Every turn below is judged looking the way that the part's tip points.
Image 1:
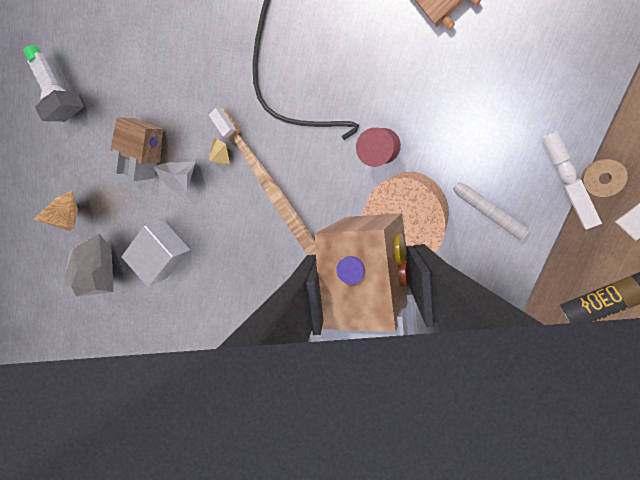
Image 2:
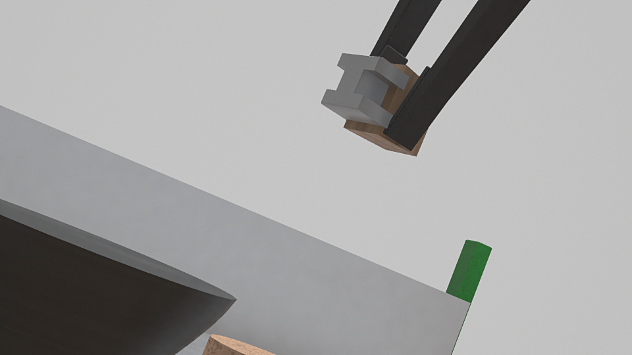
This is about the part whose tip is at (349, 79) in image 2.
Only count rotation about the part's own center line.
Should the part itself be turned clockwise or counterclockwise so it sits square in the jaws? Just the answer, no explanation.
counterclockwise

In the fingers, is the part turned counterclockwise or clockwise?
clockwise
